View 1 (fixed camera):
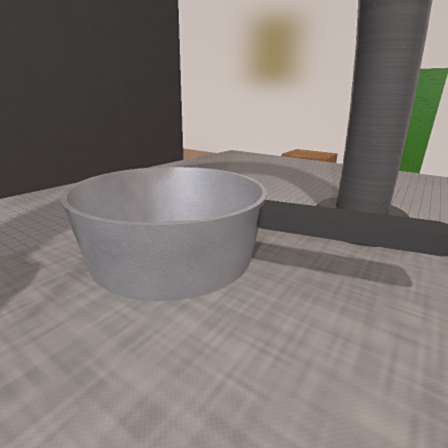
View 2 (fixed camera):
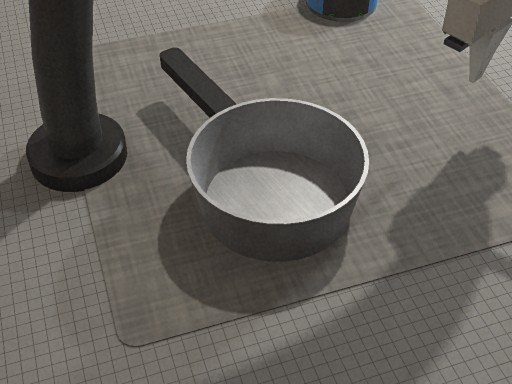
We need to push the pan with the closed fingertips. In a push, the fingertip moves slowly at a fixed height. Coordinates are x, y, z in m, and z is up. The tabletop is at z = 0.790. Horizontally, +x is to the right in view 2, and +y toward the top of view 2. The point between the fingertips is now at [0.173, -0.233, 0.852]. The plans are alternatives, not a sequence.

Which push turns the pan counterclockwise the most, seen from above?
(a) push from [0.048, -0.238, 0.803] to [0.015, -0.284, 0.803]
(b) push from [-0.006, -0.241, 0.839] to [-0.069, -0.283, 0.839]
(b)

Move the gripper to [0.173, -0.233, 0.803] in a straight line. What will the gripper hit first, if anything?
Nothing
